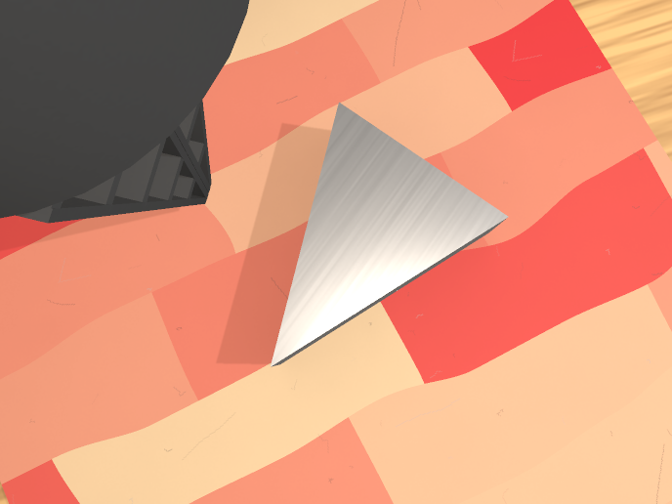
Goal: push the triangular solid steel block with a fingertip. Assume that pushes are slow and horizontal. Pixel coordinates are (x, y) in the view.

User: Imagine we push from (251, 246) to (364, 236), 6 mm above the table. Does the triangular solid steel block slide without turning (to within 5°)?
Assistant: Yes
